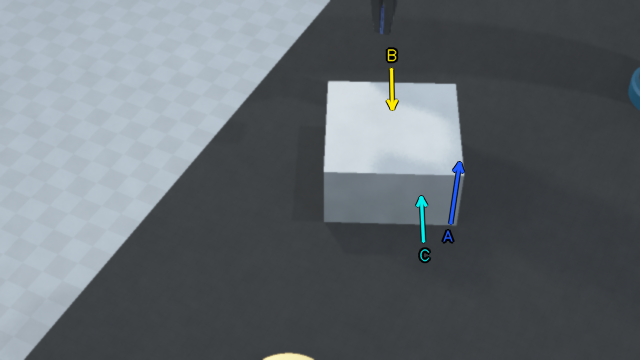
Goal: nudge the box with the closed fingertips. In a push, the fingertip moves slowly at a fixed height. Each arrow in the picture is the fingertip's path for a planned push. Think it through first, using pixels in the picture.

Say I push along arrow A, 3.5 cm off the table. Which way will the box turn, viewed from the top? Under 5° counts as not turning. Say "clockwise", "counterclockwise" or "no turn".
Center of mass: (390, 151)
Path: (450, 223) to (459, 163)
Looking along the push, its line passes 7.3 cm right of the center of mass.
Pushing on the right turns it counterclockwise.
Answer: counterclockwise
